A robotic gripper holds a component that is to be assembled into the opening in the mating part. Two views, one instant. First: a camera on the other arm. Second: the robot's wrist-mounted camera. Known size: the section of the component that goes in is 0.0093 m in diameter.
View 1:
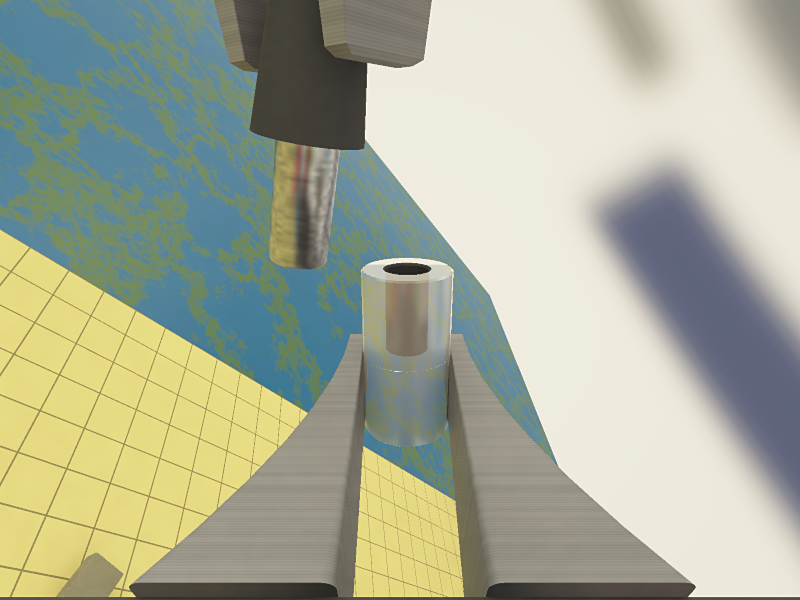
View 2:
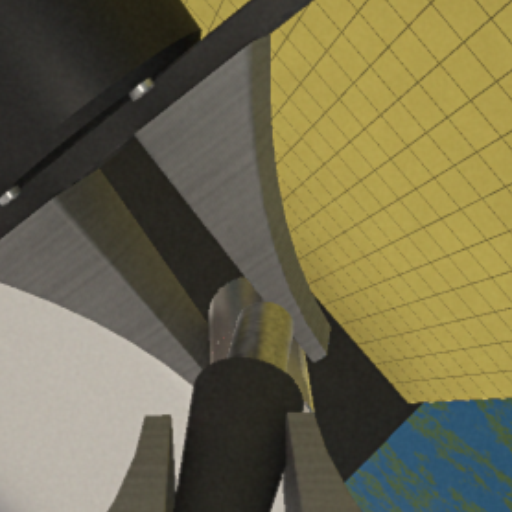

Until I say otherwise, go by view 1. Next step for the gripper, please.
Swing the component's tail end 9.3° left and 7.0° away from the camera, pivoting on its tip. Shift the component 20.1 mm right and 23.1 mm away from the camera. Then guide it straight in.

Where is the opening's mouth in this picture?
(407, 268)

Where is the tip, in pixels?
(298, 258)

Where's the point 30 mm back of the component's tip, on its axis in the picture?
(316, 52)

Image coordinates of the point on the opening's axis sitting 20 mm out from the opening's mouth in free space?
(407, 174)

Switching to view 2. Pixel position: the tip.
(266, 323)

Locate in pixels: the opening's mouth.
(263, 428)

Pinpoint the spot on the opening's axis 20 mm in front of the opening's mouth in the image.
(269, 507)

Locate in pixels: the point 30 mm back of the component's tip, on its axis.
(234, 455)

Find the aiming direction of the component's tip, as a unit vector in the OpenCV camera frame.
[0.20, -0.61, 0.77]

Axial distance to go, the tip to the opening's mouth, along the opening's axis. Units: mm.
8.3 mm

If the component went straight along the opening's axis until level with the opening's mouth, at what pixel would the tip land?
(263, 295)

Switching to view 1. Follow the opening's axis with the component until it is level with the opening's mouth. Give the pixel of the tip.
(301, 306)

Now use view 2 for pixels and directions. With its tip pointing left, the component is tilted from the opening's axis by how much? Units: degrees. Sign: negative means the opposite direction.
-11.6

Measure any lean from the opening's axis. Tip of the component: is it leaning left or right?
Right.
